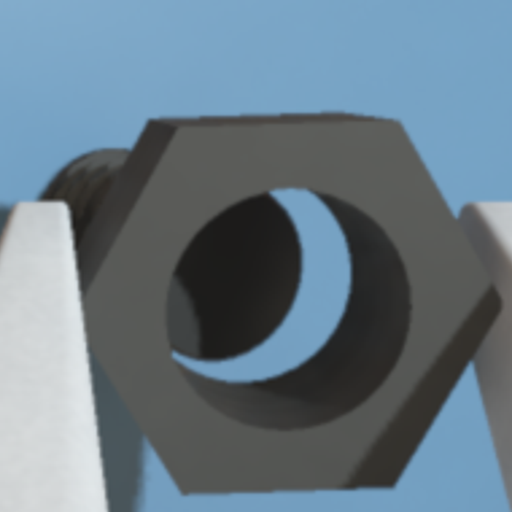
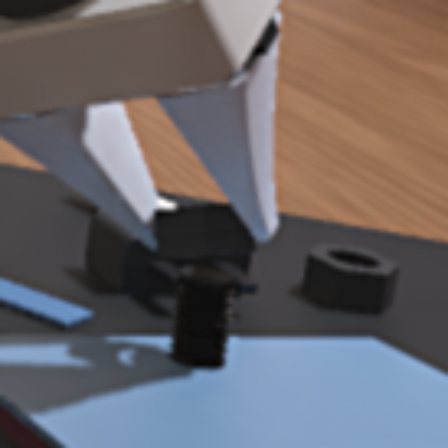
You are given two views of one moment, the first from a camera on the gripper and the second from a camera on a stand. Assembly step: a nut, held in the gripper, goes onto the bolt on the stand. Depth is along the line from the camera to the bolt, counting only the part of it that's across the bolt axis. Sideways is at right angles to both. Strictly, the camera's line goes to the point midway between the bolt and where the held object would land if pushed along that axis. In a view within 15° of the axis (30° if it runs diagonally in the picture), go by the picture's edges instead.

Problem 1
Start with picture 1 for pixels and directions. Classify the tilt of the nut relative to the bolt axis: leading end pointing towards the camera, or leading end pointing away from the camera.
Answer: Away
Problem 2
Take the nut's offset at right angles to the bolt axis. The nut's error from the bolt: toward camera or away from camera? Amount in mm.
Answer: Toward camera, 1.1 mm.
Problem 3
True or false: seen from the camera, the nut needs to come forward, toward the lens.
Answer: False
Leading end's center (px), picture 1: [243, 277]
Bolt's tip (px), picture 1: [225, 274]
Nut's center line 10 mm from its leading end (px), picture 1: [275, 301]
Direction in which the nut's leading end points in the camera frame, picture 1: [0.00, -0.14, 0.99]
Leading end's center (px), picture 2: [207, 256]
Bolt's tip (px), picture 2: [207, 273]
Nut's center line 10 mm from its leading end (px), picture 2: [203, 218]
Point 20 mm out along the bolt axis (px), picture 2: [215, 200]
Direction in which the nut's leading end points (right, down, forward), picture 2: [0.08, 0.98, -0.19]
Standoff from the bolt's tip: 4.5 mm
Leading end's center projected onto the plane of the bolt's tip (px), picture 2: [205, 272]
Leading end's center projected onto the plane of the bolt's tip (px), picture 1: [215, 266]
